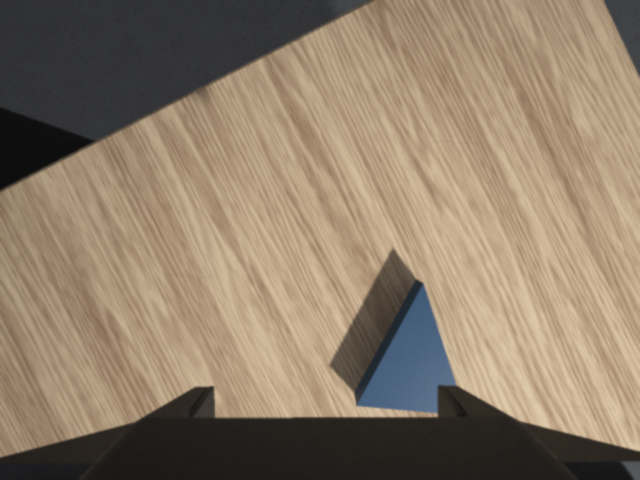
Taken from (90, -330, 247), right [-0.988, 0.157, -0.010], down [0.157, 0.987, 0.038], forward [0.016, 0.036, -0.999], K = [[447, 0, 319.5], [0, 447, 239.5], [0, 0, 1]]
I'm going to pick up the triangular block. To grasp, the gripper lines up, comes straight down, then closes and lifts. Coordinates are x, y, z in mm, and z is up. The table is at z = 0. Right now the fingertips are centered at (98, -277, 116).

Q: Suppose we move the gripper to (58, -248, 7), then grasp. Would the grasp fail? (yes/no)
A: no

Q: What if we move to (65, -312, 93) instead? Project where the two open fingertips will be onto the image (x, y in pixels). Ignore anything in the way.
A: (308, 266) and (500, 264)

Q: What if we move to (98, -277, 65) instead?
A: (245, 354) and (405, 353)

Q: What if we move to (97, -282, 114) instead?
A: (216, 387) and (436, 386)

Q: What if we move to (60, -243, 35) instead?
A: (345, 393) and (483, 393)

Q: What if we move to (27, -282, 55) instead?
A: (409, 310) and (563, 309)

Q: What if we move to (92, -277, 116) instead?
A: (235, 401) and (457, 401)

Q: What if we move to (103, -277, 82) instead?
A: (223, 370) and (400, 369)
